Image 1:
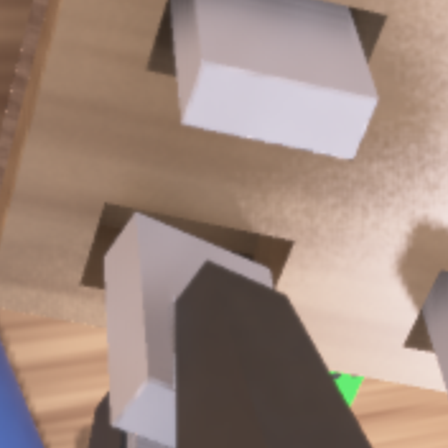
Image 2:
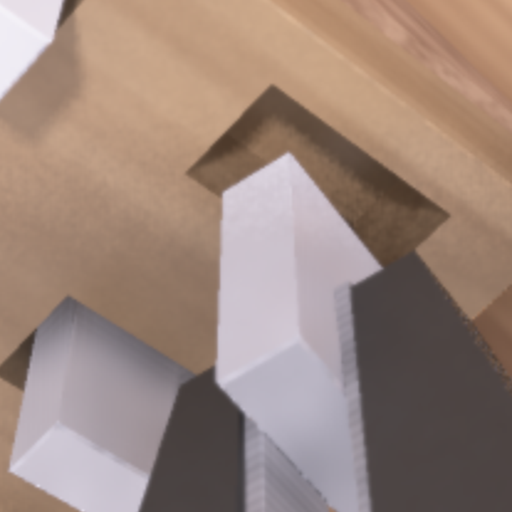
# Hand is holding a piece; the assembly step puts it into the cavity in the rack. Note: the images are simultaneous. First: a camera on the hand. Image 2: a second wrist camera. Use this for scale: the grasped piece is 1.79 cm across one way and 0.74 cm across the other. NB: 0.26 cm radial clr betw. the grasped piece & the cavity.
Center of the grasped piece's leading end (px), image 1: (187,261)
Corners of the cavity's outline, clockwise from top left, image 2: (271,83), (451,215), (364,296), (184,173)
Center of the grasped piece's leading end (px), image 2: (310,236)

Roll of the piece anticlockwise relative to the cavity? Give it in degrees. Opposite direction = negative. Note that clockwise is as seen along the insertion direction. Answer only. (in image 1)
-15
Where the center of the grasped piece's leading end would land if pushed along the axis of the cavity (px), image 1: (185,244)
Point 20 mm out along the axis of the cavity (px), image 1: (196,382)
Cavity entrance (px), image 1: (186,263)
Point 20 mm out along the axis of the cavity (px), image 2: (336,331)
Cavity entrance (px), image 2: (320,194)
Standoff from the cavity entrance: 3.2 mm
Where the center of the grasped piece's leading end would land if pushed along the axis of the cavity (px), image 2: (308,217)

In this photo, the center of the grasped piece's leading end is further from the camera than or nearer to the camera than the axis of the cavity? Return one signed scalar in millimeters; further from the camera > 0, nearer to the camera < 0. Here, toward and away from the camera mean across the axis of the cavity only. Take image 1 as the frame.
-2.8

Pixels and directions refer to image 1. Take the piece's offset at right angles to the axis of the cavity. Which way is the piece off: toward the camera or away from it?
Toward the camera, 2.8 mm.
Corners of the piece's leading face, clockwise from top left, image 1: (135,210), (269,267), (235,310), (103,255)

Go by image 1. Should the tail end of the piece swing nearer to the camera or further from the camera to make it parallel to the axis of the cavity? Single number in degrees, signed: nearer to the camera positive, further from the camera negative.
+1
